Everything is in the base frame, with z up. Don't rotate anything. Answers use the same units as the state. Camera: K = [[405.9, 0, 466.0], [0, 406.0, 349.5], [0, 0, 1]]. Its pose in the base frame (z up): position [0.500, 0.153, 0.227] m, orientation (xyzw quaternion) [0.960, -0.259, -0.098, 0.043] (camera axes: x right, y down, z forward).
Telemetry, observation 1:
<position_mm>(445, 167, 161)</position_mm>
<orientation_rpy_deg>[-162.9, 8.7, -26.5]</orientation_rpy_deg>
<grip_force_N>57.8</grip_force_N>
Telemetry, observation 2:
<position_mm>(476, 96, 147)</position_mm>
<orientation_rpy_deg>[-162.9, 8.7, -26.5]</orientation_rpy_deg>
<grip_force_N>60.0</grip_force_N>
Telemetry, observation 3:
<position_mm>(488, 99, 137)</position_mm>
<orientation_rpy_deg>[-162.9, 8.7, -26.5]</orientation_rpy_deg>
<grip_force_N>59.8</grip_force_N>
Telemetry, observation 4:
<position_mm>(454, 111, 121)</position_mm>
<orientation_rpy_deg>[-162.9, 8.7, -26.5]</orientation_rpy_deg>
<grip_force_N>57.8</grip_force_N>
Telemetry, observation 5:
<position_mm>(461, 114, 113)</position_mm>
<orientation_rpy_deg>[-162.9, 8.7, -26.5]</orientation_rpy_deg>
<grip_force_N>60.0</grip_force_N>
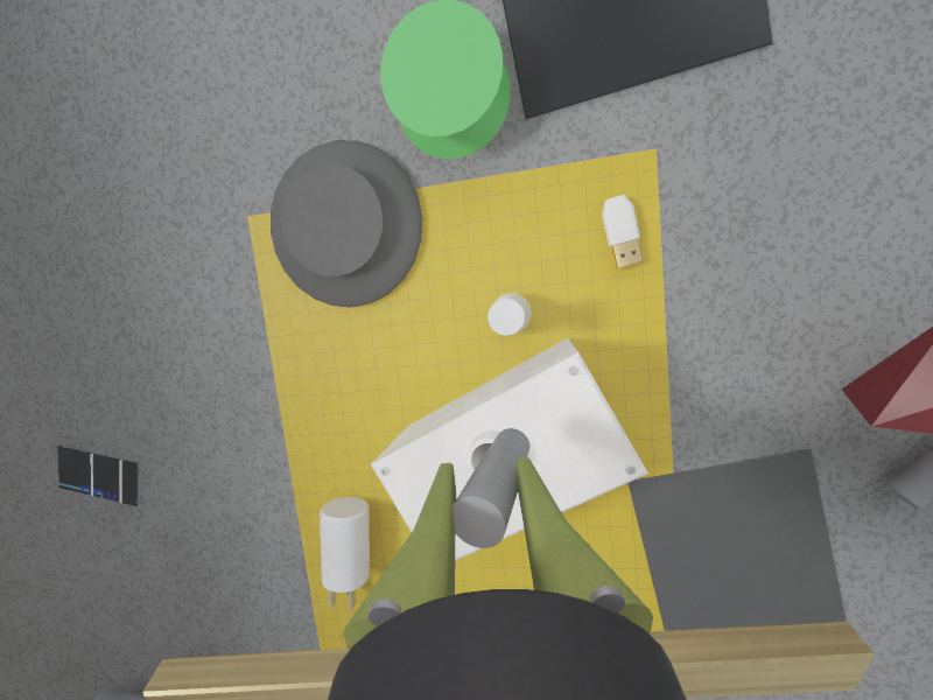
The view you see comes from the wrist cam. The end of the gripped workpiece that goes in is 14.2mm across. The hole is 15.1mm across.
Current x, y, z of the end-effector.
(461, 114, 113)
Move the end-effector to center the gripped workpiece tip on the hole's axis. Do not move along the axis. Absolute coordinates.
(445, 107, 113)
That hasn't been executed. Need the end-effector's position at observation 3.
(488, 99, 137)
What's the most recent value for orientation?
[-162.9, 8.7, -26.5]
